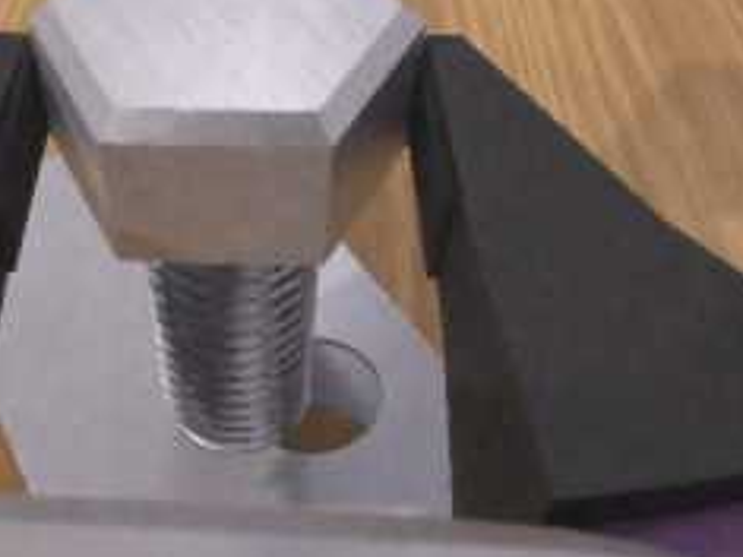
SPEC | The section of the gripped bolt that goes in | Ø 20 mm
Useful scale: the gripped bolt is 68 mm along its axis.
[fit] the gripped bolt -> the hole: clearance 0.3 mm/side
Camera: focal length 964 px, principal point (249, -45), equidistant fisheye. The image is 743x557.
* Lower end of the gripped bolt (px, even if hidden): (237, 395)
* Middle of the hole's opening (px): (311, 393)
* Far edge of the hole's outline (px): (308, 337)
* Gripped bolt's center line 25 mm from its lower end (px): (233, 291)
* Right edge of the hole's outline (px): (382, 389)
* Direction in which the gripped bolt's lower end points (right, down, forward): [0.01, 0.83, 0.56]
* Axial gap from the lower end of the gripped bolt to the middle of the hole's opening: 6.6 mm
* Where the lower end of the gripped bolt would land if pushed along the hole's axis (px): (239, 418)
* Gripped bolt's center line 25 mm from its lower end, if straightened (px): (227, 284)

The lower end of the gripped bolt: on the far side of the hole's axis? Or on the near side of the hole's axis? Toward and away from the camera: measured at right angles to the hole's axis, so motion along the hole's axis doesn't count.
Near side

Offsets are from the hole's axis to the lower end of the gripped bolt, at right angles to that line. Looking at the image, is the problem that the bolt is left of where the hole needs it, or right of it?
It's left of it.

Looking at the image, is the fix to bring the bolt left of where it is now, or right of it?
The fix is to bring it right.

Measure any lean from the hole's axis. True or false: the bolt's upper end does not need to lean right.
true

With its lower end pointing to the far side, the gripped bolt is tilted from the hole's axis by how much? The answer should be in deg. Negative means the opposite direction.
3
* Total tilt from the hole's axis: 3°
